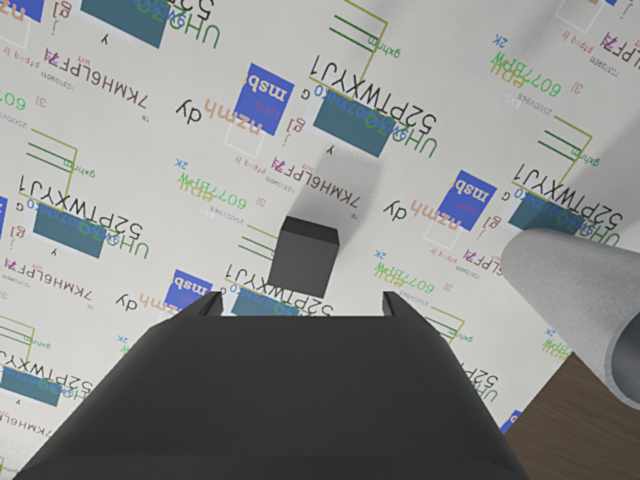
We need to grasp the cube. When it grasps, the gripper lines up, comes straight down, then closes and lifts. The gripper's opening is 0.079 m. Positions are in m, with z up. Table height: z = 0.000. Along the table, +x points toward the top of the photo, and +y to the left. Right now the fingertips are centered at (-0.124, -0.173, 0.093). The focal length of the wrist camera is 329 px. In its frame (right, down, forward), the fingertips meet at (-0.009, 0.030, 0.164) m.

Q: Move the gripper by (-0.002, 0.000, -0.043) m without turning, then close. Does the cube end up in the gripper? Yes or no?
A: No
